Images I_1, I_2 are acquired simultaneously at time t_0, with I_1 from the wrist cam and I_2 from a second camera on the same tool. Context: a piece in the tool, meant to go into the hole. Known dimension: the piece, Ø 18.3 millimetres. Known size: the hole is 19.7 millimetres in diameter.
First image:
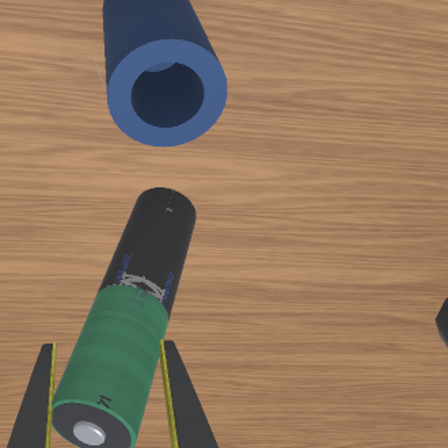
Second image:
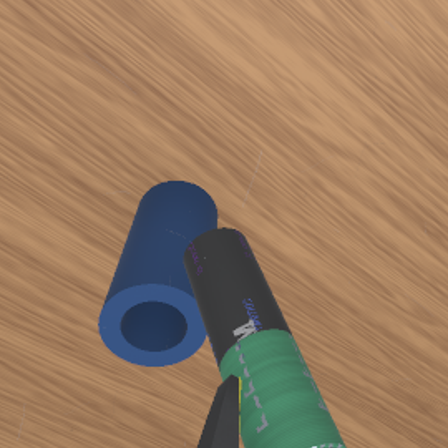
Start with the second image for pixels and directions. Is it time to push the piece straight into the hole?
No. Swing the piece's tail end 19 degrees left and 6 degrees to the near side, pivoting on its tip. Move the piece 14.1 mm left and 32.6 mm to the far side. Then slide it straight in.
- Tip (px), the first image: (165, 211)
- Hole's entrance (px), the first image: (167, 96)
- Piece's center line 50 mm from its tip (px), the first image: (113, 361)
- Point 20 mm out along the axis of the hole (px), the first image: (178, 135)
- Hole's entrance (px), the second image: (154, 327)
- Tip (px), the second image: (216, 252)
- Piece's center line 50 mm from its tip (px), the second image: (278, 408)
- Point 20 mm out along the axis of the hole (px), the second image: (143, 377)
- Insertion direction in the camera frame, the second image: [-0.12, -0.44, 0.89]
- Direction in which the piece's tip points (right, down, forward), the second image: [-0.40, -0.55, 0.73]
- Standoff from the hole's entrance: 4.7 mm
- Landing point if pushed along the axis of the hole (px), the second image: (216, 243)
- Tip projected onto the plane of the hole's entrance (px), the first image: (164, 201)
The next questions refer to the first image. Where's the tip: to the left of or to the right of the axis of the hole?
Left
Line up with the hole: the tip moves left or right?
Right
